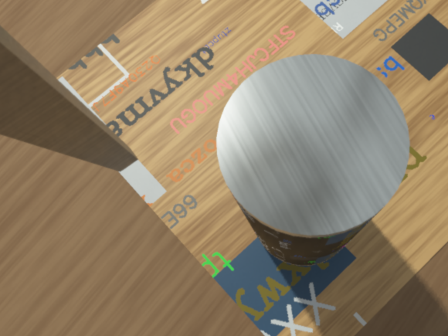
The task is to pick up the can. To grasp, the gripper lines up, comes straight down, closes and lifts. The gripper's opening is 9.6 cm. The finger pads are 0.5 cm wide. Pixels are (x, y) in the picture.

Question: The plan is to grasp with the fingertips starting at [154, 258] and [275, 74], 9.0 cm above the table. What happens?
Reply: A finger catches its edge, and pushes it aside.
